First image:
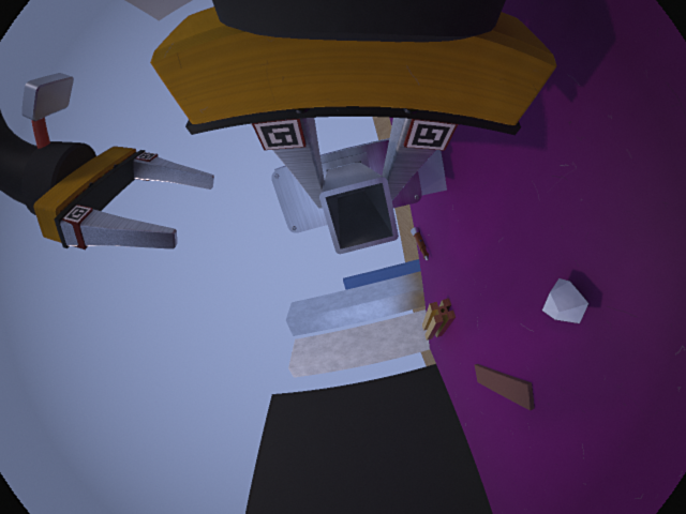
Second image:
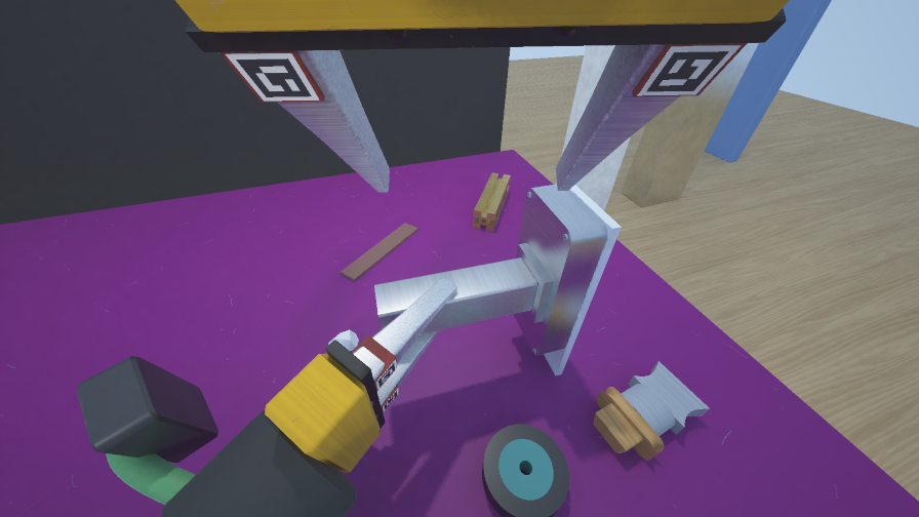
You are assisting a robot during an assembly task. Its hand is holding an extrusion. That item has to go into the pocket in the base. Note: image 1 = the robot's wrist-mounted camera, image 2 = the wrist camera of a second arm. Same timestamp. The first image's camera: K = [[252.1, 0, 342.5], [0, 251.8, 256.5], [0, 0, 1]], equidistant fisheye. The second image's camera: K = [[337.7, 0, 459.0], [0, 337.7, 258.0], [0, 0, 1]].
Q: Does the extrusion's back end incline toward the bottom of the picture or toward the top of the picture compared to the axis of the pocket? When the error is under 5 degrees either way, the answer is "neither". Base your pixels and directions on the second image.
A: neither
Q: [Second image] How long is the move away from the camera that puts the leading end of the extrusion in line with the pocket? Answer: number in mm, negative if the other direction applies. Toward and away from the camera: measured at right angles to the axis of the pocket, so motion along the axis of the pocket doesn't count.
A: -0.1
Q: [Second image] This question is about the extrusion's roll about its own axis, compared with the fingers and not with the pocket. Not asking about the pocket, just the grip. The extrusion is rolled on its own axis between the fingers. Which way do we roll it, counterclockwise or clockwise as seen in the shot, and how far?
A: Clockwise, 14°
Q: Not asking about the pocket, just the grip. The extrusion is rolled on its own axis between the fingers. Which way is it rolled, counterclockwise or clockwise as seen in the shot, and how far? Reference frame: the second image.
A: Counterclockwise, 14°
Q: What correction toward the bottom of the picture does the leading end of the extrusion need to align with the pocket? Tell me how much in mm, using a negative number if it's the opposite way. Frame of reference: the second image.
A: 0.0
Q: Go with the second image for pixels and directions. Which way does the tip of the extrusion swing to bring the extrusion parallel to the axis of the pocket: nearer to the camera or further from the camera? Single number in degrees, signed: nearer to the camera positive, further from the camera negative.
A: 0
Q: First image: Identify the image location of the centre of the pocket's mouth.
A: (347, 182)
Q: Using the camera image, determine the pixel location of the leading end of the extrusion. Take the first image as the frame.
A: (348, 182)
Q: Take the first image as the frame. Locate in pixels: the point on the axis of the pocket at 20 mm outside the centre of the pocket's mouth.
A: (349, 185)
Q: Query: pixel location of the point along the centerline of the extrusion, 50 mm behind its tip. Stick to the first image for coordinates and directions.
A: (351, 192)
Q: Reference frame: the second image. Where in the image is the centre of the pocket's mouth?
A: (526, 283)
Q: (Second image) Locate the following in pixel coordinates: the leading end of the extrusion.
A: (525, 283)
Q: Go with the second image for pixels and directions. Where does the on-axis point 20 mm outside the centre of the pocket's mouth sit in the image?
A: (501, 288)
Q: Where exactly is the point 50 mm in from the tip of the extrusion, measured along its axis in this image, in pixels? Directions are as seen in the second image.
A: (462, 296)
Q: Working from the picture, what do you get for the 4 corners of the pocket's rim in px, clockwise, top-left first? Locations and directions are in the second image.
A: (520, 255), (538, 283), (531, 311), (515, 283)
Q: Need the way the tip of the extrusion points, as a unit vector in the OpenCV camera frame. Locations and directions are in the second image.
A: [0.96, -0.17, 0.22]
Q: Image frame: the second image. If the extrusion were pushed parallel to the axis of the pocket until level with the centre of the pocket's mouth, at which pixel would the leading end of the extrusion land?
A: (526, 283)
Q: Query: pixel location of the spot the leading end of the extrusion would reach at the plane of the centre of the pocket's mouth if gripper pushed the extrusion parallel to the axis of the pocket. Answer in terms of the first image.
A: (348, 182)
